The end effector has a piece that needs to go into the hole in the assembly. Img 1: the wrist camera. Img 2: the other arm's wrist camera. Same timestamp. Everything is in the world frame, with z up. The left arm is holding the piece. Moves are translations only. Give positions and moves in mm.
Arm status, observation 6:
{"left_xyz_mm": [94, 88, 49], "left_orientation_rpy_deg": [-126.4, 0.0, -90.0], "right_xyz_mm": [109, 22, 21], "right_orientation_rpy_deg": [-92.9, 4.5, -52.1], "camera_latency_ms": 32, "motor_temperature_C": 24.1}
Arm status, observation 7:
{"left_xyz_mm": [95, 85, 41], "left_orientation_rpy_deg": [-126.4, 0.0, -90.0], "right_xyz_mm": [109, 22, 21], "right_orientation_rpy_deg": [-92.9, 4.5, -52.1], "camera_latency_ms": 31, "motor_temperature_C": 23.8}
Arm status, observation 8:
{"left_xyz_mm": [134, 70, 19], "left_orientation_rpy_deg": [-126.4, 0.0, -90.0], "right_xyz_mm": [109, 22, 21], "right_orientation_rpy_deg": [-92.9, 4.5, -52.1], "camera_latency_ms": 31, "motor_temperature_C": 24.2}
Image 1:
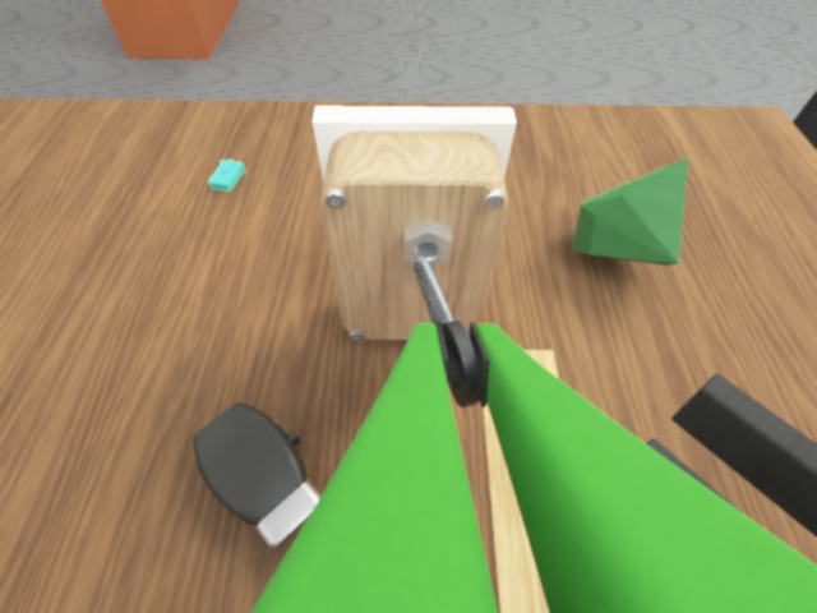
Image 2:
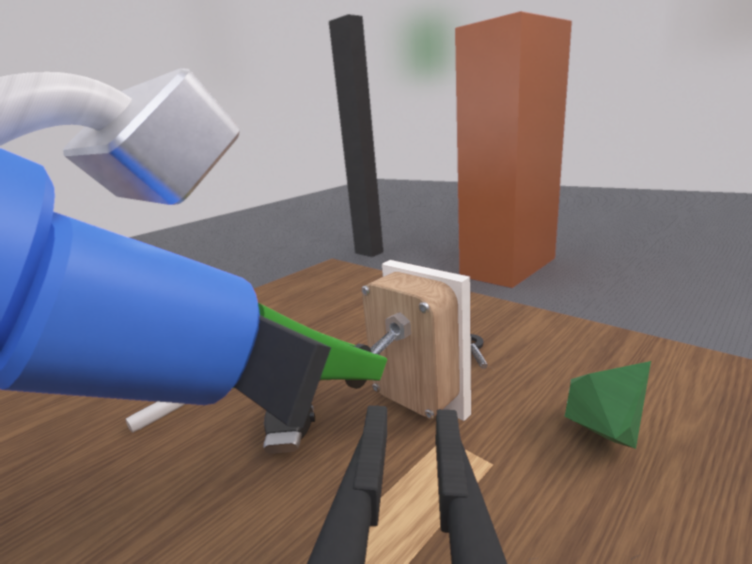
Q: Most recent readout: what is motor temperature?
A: 24.2 C
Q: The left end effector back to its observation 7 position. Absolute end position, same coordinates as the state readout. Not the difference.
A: [95, 85, 41]
